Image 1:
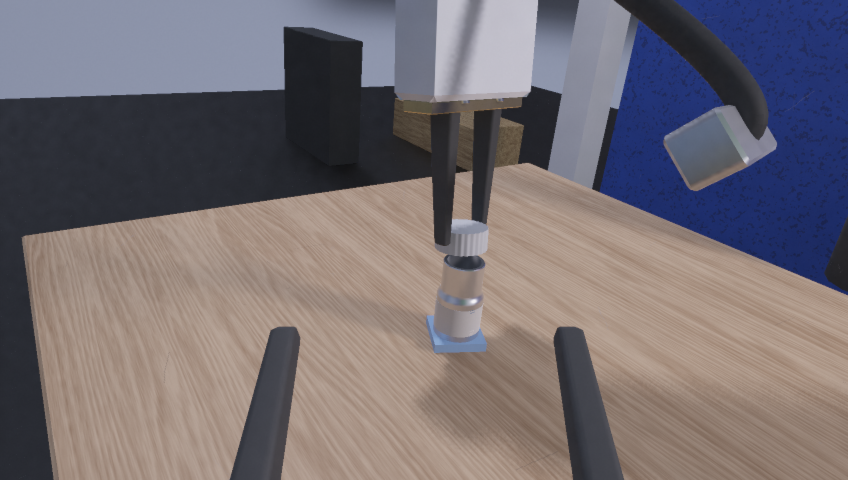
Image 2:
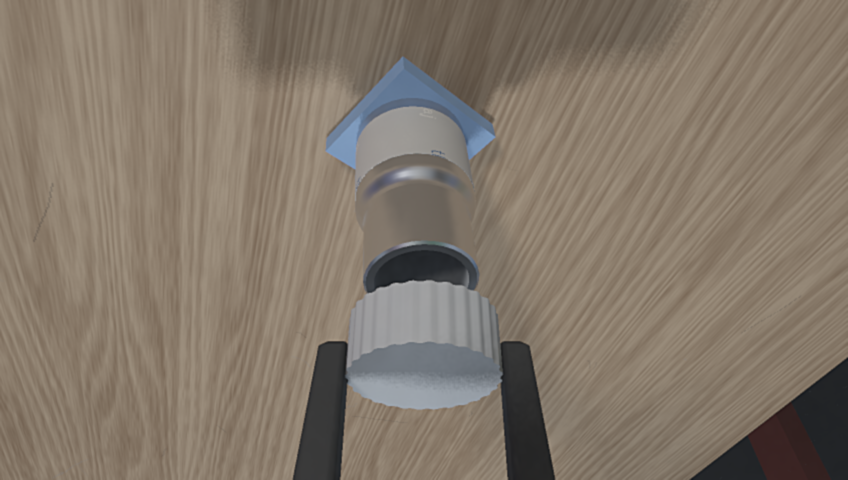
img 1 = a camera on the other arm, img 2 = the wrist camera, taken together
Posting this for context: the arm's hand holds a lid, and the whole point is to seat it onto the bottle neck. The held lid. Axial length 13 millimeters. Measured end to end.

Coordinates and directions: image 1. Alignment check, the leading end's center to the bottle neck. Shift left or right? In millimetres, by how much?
right, 3.2 mm
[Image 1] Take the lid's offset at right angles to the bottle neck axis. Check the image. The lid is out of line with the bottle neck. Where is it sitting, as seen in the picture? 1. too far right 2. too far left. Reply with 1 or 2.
2
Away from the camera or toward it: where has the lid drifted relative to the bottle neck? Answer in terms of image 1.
Away from it
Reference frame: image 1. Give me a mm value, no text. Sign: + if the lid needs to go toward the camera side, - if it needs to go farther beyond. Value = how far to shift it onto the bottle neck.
2.0
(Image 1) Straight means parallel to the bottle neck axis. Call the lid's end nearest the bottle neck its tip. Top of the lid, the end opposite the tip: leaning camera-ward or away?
Away
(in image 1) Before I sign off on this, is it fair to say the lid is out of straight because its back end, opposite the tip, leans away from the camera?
Yes
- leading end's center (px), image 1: (460, 247)
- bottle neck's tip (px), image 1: (464, 260)
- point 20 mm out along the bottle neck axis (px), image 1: (468, 230)
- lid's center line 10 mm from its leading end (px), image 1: (461, 231)
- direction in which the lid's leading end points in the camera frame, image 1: [-0.03, 0.95, 0.30]
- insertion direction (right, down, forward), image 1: [-0.09, 0.90, 0.42]
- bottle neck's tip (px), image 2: (421, 282)
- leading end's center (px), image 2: (423, 321)
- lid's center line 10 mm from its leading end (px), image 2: (423, 363)
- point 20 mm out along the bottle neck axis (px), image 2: (427, 361)
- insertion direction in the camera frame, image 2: [-0.06, -0.72, 0.69]
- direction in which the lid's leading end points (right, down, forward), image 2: [0.00, -0.80, 0.60]
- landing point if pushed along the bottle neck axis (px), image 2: (421, 294)
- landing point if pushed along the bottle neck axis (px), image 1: (459, 258)
